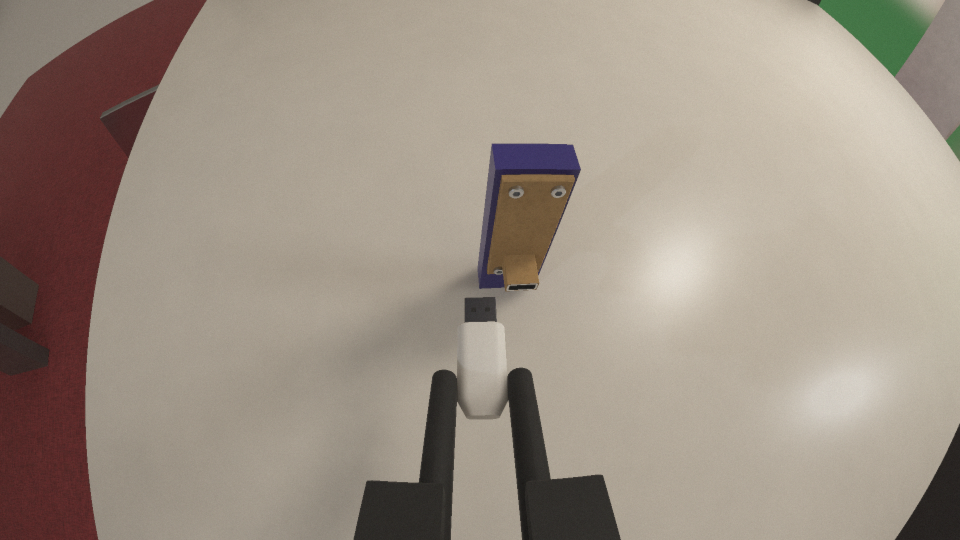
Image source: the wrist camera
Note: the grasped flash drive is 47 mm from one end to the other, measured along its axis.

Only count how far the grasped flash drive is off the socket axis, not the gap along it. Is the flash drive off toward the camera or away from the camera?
toward the camera
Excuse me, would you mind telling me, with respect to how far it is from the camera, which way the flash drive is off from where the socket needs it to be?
Too near the camera
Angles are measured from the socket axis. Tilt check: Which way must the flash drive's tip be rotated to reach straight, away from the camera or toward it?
The tip must be rotated 10° toward the camera.
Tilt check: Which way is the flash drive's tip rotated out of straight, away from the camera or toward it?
The tip is rotated 10° away from the camera.
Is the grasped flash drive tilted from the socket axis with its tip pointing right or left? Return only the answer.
Right
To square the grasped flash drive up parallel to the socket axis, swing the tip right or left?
Left
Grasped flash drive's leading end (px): [480, 300]
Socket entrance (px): [522, 287]
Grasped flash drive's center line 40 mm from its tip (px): [482, 398]
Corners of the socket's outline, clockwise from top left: [509, 285], [536, 284], [534, 288], [508, 290]
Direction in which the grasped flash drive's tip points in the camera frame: [-0.02, -0.80, 0.60]
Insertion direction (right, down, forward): [-0.08, -0.88, 0.46]
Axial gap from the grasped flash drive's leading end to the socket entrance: 14 mm
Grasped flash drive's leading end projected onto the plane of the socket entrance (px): [477, 268]
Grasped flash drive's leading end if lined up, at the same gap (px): [526, 315]
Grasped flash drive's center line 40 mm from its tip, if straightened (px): [489, 402]
